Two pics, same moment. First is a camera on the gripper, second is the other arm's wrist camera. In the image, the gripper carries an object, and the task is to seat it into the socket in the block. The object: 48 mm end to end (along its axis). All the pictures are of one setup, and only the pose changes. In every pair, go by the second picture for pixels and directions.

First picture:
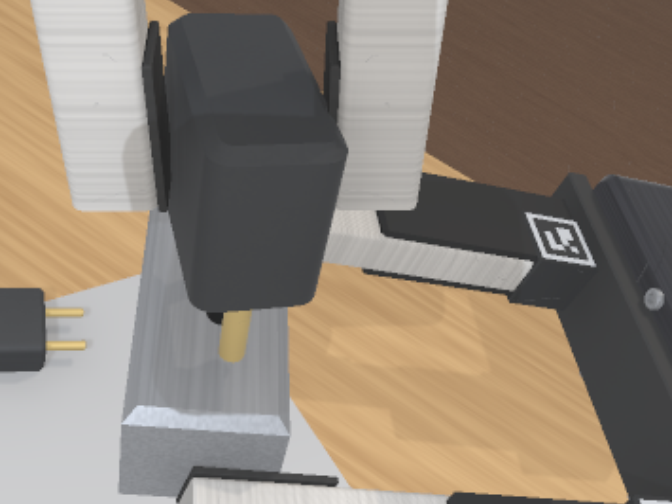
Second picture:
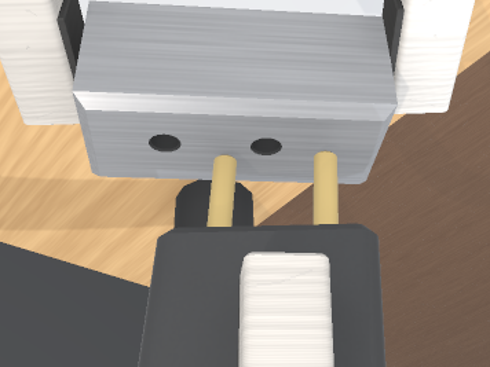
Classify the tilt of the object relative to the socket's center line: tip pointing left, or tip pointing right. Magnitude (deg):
3.6° right

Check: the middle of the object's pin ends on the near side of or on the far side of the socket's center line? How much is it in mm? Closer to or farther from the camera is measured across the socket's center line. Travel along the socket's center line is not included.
1 mm to the far side

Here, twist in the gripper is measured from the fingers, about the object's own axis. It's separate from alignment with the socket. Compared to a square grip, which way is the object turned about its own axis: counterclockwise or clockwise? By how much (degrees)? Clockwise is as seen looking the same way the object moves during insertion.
13.3° counterclockwise

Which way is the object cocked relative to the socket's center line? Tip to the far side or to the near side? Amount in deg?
0.0°

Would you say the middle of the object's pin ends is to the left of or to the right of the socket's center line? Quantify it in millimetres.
11 mm right

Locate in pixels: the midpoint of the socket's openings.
(215, 145)

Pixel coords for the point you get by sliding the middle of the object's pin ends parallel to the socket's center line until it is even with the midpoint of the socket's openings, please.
(274, 148)

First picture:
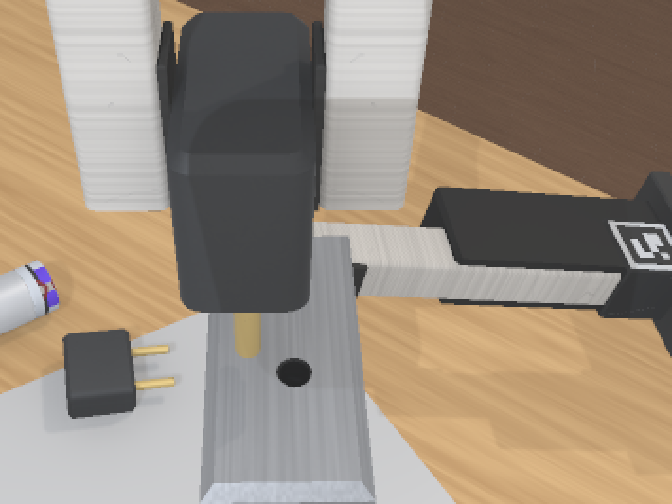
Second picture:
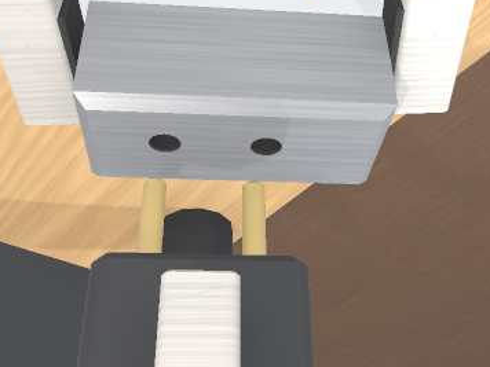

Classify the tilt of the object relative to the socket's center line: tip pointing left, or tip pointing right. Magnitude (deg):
0.0°

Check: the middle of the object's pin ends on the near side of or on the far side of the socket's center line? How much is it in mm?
8 mm to the far side

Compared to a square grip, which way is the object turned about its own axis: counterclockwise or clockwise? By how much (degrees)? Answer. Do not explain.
0.0°

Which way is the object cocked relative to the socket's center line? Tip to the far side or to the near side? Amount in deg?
0.0°

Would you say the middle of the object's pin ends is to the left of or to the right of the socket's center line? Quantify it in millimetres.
2 mm left

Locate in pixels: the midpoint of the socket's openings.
(215, 145)

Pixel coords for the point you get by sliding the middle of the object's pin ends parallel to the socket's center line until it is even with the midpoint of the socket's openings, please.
(205, 166)

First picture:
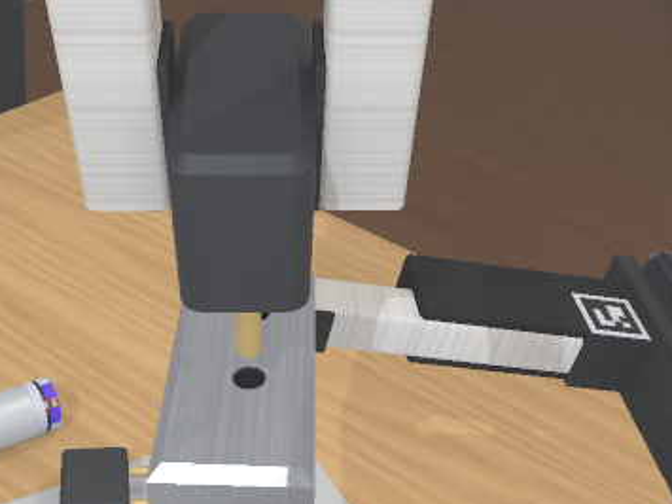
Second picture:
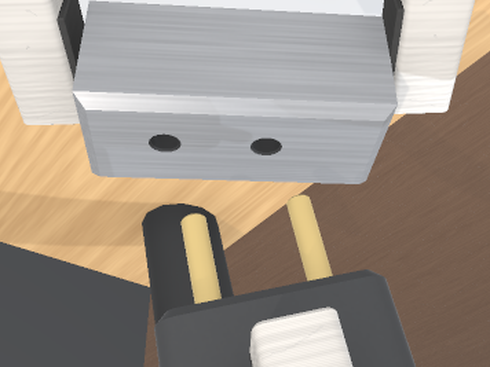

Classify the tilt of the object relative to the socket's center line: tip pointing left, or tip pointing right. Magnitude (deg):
11.8° left

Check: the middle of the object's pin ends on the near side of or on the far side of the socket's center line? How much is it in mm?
0 mm

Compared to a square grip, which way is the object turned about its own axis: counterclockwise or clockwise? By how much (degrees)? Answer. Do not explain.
0.0°

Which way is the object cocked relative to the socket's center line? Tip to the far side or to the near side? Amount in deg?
0.5° to the near side

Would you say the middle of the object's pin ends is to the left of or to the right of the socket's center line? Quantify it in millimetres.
6 mm right

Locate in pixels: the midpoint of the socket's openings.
(215, 145)

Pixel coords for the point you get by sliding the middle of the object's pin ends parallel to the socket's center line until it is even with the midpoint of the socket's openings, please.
(245, 146)

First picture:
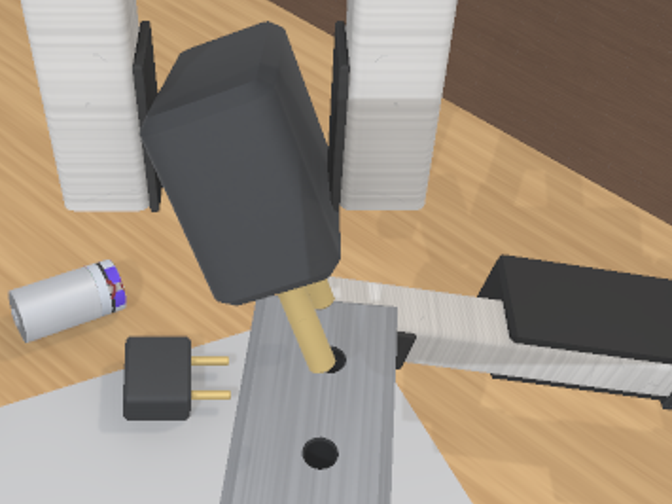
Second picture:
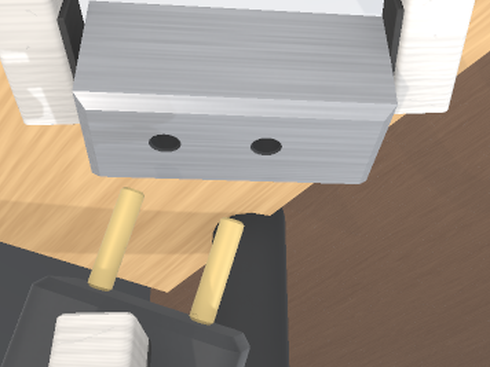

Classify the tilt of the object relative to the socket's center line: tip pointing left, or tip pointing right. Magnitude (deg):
15.9° right

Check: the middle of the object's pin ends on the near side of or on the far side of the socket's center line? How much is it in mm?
1 mm to the far side

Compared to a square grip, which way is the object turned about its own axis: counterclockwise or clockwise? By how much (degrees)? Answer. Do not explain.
3.6° clockwise

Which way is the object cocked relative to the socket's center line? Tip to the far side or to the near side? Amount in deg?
24.0° to the near side

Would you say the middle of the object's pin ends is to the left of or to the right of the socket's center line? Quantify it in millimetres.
5 mm left

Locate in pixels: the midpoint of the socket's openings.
(215, 145)

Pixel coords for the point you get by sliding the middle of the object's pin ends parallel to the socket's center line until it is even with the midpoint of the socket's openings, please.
(186, 147)

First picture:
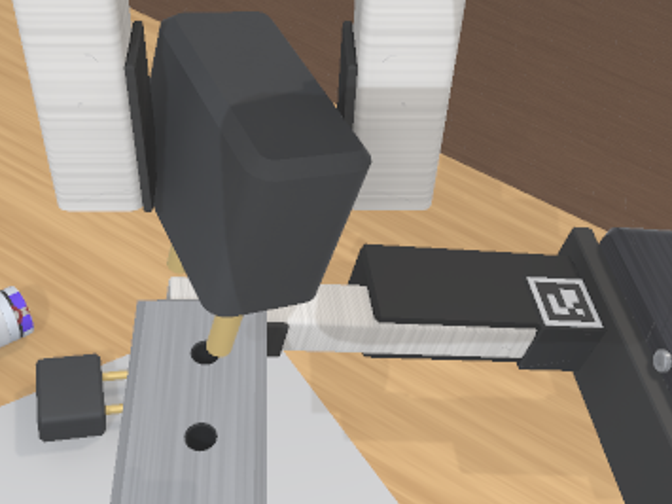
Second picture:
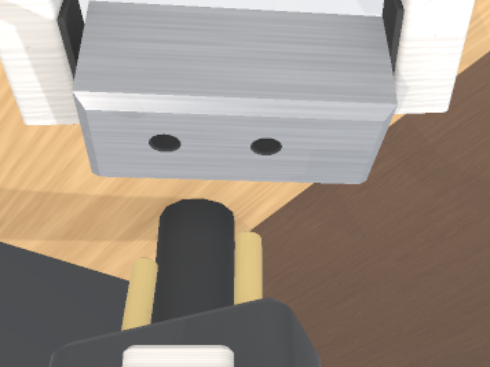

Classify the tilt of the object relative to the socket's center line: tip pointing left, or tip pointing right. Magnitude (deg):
1.4° right

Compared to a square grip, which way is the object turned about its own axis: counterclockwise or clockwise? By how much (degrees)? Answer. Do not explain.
24.9° counterclockwise

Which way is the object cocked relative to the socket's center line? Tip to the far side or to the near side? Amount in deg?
14.2° to the far side

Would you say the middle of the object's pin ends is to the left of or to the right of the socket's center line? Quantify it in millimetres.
3 mm left

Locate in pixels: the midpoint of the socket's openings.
(215, 145)

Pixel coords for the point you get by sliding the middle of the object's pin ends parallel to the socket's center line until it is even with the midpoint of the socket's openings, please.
(200, 144)

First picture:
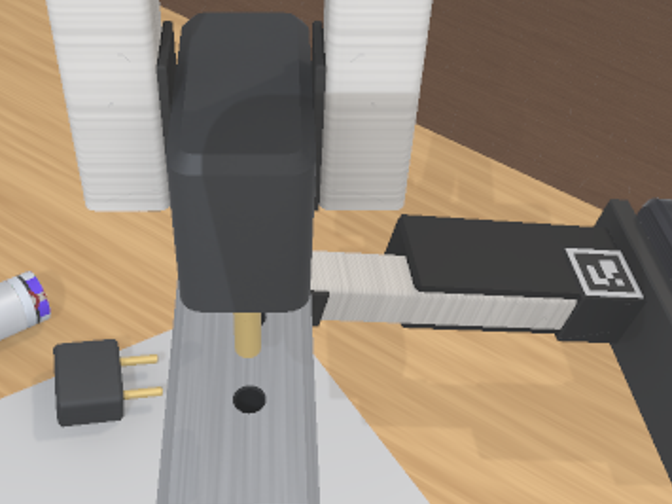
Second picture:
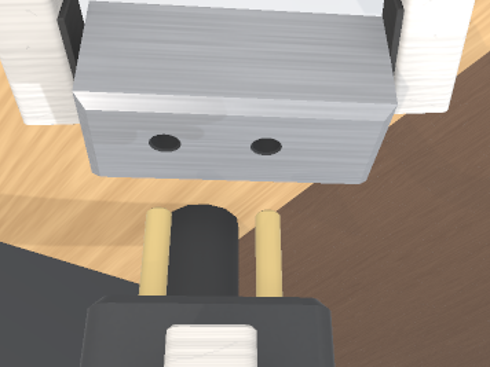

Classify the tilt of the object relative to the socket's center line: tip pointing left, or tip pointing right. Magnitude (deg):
0.0°

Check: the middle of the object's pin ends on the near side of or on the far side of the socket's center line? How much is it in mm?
0 mm

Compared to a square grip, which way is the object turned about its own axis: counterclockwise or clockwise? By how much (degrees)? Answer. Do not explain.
0.0°

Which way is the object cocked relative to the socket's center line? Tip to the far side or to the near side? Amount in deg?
0.0°

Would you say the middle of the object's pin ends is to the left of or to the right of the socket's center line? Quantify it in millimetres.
0 mm

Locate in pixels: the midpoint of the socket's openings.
(215, 145)

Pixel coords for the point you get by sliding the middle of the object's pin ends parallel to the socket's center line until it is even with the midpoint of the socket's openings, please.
(215, 145)
